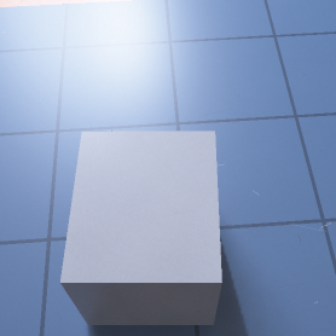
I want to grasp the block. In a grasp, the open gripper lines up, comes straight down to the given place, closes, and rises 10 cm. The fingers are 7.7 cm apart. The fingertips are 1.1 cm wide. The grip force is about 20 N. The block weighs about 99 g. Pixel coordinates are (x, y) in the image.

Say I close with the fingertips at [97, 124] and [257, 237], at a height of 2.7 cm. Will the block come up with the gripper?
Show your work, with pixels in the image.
Way in: clear.
The fingers overlap it by 1.6 cm from their tips.
They meet a corner or a slope.
That's too steep for friction to hold.
Answer: No.
